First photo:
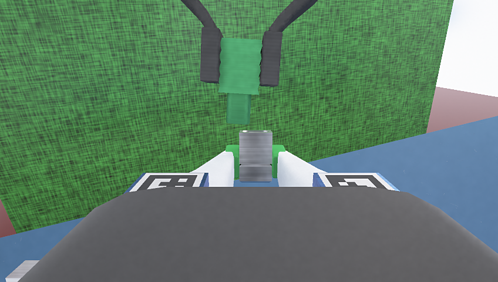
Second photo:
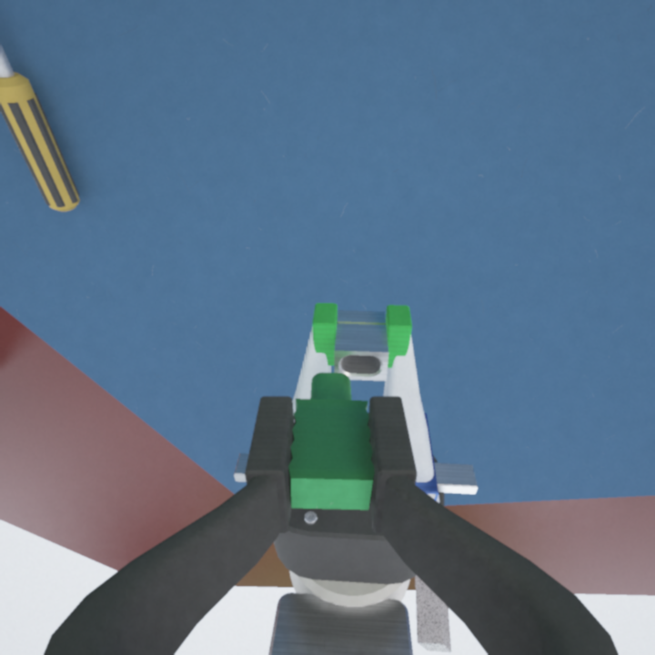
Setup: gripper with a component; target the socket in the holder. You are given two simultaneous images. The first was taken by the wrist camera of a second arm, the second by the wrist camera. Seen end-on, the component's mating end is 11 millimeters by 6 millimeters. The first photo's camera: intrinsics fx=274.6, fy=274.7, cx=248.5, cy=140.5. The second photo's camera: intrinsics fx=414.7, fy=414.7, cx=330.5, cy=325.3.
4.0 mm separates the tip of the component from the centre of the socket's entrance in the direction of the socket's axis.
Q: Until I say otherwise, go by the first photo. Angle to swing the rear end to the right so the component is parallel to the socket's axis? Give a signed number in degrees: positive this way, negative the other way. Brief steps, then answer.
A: Tip at (237, 123)
30 mm back along its center line: (241, 55)
If it were straight, that would be at (237, 56)
The difference has a component of 4.1 px to the right
At about 2.26 px/mm, that's 4.1 / 2.26 = 1.8 mm
Its rear end leans asin(1.8 / 30) = 3° that way, so its tip points to the left
=> -3

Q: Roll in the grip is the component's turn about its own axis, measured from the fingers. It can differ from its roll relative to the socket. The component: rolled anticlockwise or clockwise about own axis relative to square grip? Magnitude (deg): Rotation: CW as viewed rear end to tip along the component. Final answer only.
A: 2° clockwise

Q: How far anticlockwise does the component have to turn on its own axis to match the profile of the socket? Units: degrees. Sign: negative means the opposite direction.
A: +2

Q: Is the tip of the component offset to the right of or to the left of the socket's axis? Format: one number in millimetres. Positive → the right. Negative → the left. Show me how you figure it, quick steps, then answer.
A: Tip at (237, 123), socket at (255, 131)
Gap along the axis ≈ 4.0 mm
Pushed straight in, it lands at (237, 131)
Its miss has a component of 17.7 px to the left
Scale that way ≈ 2.14 px/mm
Offset = 17.7 / 2.14 = 8.3 mm
=> -8.3

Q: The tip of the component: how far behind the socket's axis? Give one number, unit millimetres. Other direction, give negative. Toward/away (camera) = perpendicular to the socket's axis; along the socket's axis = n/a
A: -2.4
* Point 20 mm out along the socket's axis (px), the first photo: (255, 88)
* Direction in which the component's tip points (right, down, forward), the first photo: [-0.06, 0.98, 0.17]
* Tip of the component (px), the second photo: (331, 380)
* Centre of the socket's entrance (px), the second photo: (360, 366)
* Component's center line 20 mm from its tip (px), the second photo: (331, 434)
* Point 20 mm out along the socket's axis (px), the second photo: (360, 415)
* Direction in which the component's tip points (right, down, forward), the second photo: [0.00, -0.54, 0.84]
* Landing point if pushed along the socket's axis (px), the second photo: (331, 371)

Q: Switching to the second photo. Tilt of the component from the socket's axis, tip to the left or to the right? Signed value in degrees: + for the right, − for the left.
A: -4

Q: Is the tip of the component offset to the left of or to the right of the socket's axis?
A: Left

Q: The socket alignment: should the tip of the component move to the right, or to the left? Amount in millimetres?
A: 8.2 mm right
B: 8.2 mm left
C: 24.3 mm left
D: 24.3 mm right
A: A
